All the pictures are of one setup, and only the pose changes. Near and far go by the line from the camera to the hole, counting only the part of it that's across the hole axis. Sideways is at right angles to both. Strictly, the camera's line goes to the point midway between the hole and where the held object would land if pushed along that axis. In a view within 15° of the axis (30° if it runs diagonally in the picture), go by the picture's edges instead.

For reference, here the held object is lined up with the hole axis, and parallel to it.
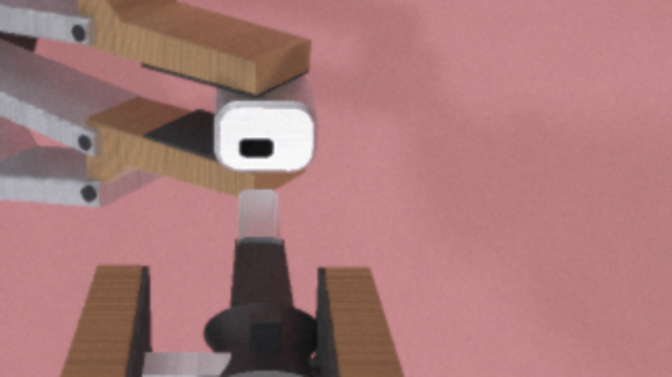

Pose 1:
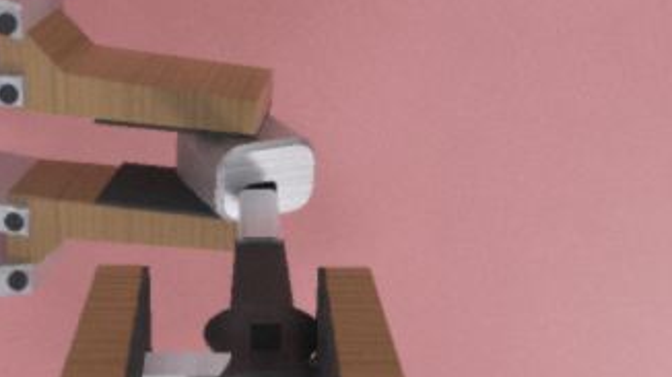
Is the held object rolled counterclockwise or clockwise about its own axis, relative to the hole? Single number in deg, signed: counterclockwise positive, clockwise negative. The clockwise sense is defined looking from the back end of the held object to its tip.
+2
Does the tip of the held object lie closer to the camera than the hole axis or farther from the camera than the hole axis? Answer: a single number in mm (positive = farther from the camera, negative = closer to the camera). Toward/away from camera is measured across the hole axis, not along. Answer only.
-1.3
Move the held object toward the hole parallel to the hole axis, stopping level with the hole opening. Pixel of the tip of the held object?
(252, 194)

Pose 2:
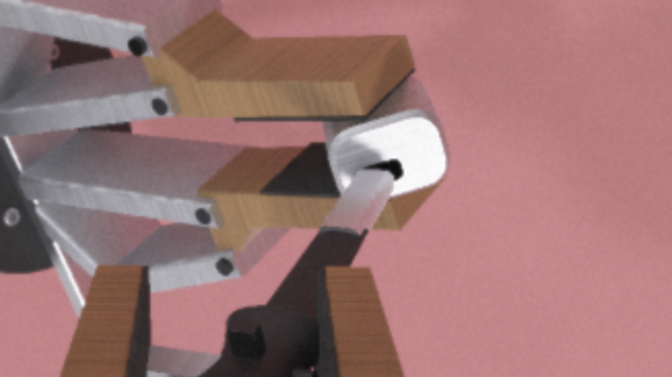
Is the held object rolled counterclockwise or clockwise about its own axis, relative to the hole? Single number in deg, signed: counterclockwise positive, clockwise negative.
-8
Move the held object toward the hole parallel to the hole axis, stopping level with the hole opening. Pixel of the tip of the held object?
(374, 174)

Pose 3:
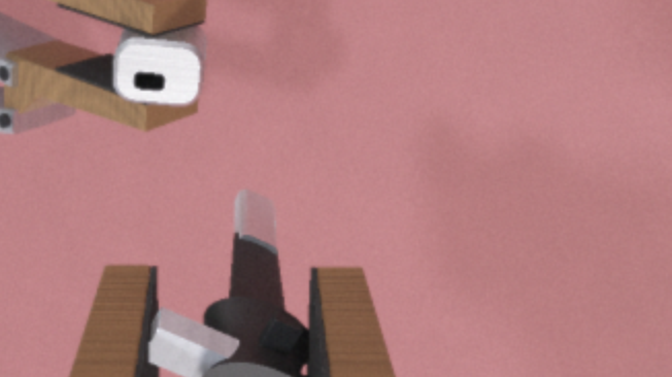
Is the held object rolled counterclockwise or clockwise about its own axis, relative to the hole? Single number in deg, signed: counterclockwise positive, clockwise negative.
-22
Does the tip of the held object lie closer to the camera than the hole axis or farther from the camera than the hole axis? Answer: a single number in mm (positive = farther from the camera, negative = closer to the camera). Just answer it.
+1.3
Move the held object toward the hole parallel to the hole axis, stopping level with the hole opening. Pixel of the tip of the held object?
(250, 96)

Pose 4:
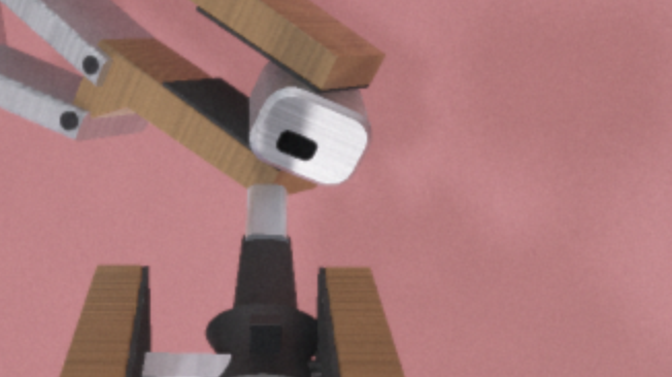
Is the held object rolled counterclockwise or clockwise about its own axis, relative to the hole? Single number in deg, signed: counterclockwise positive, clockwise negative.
+23
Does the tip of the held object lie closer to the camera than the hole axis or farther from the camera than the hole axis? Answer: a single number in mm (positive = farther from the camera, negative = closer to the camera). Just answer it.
+10.2
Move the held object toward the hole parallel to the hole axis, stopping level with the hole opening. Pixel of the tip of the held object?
(267, 193)

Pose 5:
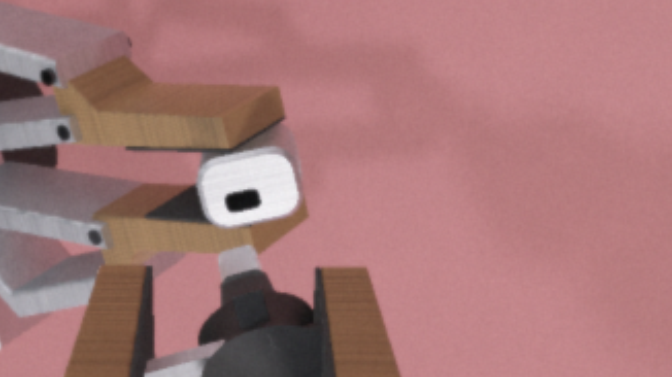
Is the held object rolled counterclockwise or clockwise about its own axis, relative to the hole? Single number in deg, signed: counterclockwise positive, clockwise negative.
+1
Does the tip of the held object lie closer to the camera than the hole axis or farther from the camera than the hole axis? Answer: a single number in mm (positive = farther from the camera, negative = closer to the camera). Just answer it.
+3.9
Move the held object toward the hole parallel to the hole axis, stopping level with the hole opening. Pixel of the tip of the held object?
(240, 216)

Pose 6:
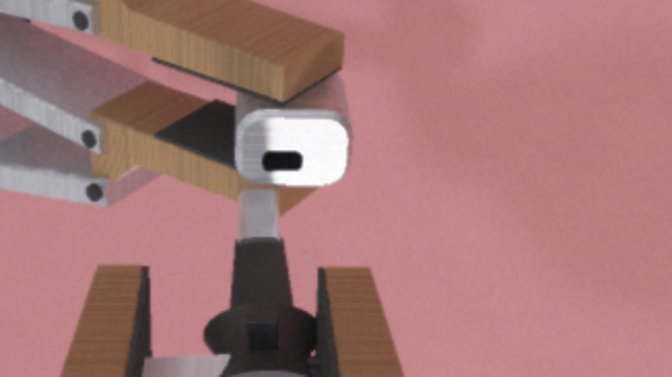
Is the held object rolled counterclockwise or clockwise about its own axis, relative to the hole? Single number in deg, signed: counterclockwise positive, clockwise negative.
+3
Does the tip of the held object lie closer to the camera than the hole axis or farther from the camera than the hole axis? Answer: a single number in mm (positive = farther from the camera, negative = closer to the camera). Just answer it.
+8.7
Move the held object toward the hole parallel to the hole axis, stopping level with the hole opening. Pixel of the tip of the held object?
(257, 198)

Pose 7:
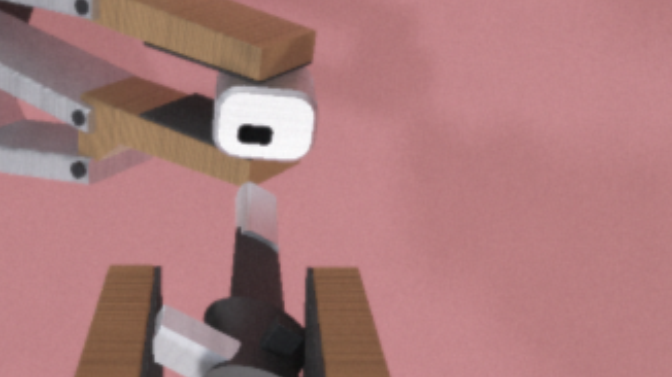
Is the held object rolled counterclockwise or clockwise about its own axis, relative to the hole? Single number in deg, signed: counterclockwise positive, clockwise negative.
-26
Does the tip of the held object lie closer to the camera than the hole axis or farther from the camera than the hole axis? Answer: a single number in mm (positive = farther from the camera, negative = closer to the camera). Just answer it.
+2.8
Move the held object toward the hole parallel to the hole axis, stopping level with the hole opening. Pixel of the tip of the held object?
(254, 146)
